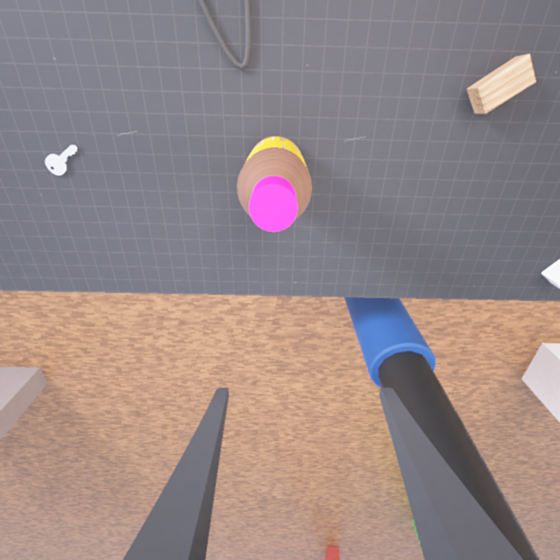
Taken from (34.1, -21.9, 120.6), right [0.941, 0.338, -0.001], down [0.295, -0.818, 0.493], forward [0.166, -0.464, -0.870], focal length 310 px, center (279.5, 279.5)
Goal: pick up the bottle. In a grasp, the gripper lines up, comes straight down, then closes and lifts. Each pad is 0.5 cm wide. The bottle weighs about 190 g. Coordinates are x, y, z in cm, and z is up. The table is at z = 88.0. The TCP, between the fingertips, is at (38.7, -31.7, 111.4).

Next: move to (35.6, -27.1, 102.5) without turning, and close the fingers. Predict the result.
It's held firmly, and lifts cleanly.
